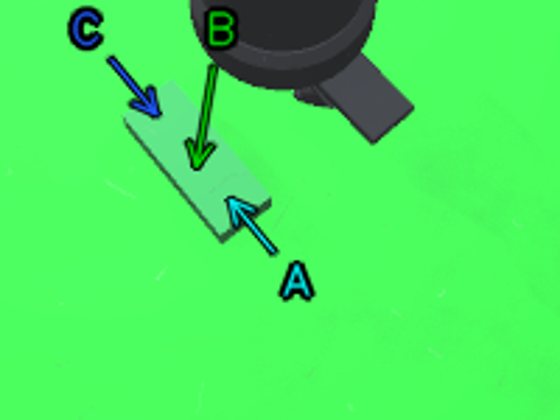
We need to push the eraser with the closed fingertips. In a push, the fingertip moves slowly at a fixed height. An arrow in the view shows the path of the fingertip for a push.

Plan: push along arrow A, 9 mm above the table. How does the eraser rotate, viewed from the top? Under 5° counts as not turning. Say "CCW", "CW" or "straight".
straight
